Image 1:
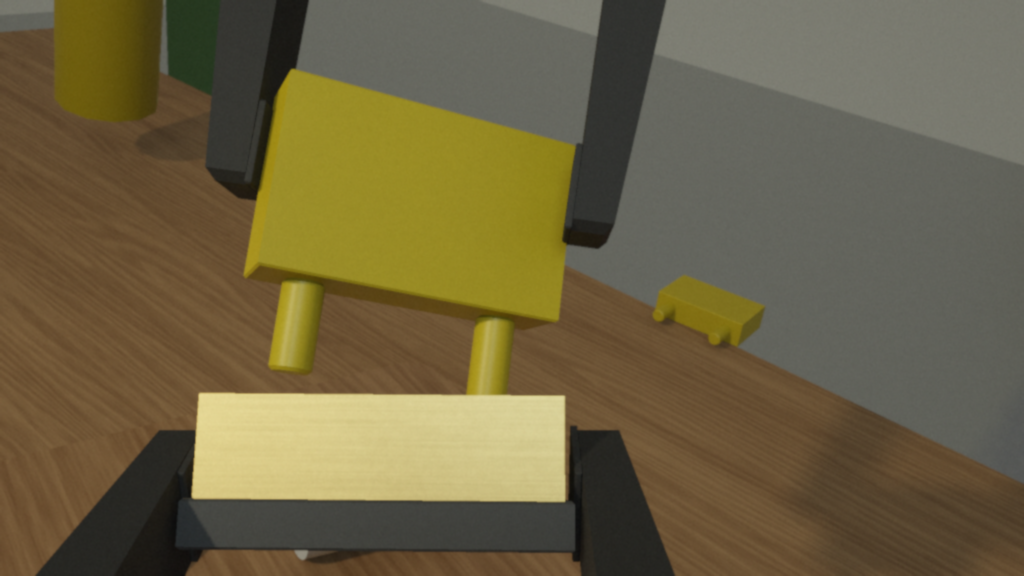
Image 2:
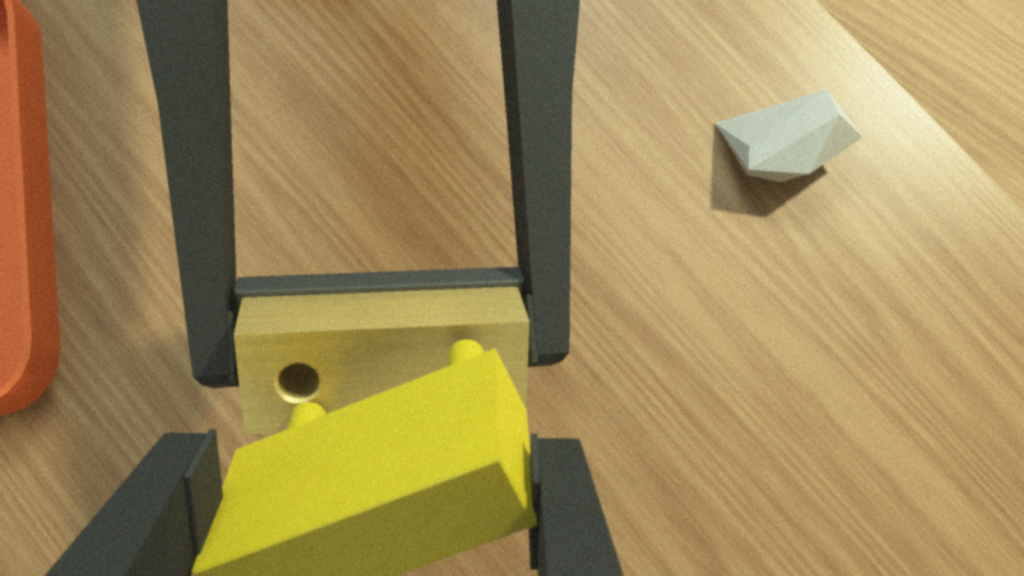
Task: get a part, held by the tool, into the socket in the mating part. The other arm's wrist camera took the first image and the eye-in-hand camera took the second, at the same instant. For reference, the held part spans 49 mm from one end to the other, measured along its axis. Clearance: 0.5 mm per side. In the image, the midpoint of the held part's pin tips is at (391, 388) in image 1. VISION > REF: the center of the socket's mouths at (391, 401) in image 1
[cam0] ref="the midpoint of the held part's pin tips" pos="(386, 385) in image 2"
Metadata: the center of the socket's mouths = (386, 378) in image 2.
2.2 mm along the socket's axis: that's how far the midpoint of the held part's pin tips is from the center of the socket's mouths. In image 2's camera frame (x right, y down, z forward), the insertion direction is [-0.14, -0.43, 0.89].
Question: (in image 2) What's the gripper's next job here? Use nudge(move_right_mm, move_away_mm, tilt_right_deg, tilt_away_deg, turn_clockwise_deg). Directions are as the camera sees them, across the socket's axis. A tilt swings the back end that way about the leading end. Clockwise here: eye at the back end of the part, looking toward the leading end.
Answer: nudge(0.0, -0.3, 6, 0, 25)

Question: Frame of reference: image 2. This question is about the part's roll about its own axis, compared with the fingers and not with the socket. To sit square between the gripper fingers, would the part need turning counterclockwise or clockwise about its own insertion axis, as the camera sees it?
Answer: Clockwise

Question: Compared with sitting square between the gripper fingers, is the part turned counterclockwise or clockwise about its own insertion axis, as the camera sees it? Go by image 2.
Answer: Counterclockwise
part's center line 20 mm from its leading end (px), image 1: (407, 274)
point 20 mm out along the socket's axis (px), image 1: (394, 285)
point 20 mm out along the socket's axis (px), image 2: (389, 433)
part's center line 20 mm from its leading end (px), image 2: (378, 443)
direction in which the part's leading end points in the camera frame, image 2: [-0.04, -0.44, 0.90]
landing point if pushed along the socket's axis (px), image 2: (386, 379)
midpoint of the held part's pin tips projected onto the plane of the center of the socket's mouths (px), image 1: (391, 401)
